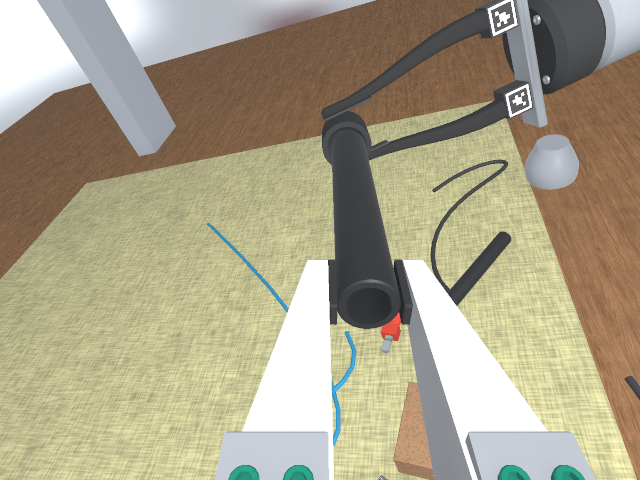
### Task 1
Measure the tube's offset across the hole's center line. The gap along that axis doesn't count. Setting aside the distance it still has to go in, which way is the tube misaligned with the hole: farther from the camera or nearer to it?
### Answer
Nearer
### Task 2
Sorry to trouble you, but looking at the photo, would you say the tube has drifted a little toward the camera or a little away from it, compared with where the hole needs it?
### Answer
toward
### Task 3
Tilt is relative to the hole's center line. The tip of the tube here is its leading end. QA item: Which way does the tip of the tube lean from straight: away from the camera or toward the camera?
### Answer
The tip leans 2° toward the camera.
